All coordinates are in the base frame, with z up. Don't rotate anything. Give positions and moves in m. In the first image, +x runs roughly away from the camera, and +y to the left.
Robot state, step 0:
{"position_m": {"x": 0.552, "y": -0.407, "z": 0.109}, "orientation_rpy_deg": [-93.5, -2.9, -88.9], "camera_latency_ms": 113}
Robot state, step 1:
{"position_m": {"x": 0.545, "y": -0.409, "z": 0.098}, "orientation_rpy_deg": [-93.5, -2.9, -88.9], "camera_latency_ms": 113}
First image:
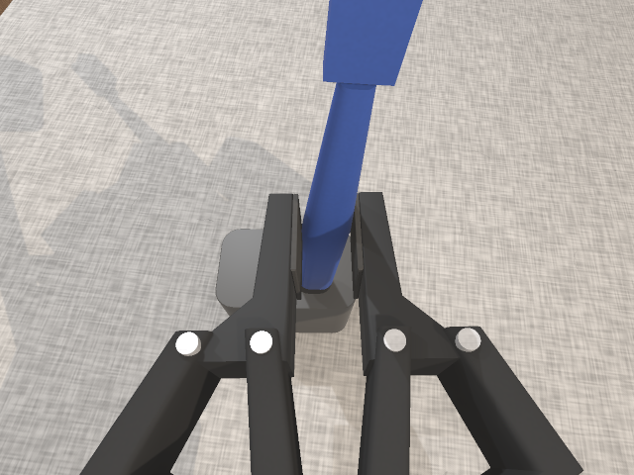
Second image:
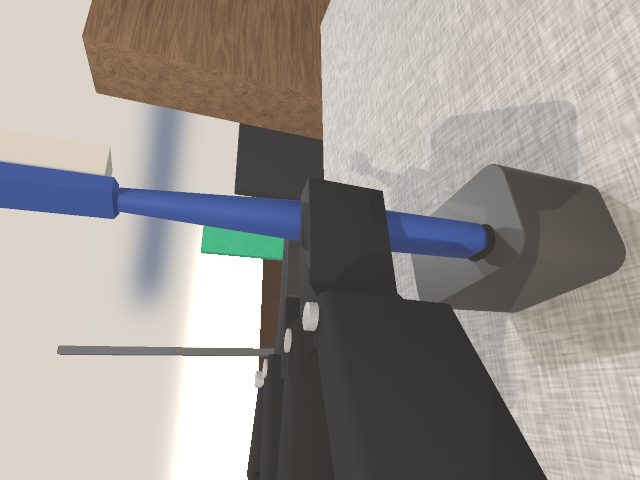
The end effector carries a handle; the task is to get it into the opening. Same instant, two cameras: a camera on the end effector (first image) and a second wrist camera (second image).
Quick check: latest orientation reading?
[-93.5, -2.9, -88.9]
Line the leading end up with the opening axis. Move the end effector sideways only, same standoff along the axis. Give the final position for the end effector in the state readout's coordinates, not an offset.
{"x": 0.545, "y": -0.408, "z": 0.098}
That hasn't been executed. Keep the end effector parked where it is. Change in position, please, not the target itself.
{"x": 0.000, "y": 0.000, "z": 0.000}
